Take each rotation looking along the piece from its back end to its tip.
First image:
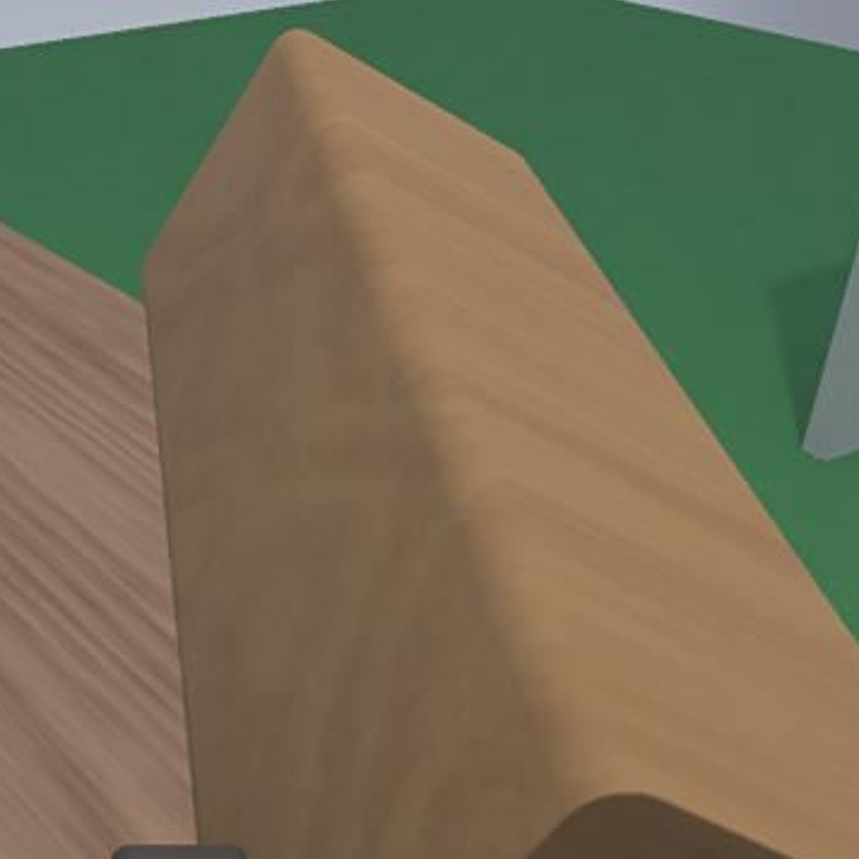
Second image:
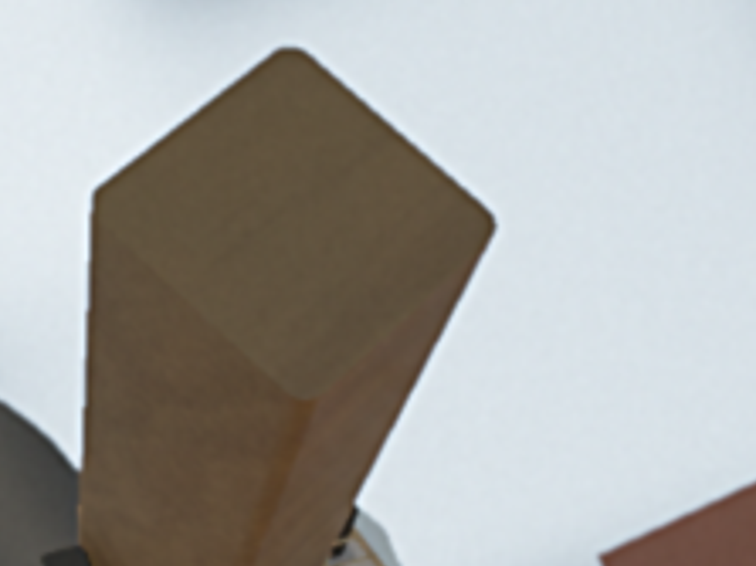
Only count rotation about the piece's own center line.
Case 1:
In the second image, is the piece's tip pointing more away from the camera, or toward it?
Toward
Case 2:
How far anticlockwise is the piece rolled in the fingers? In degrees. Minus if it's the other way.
-28
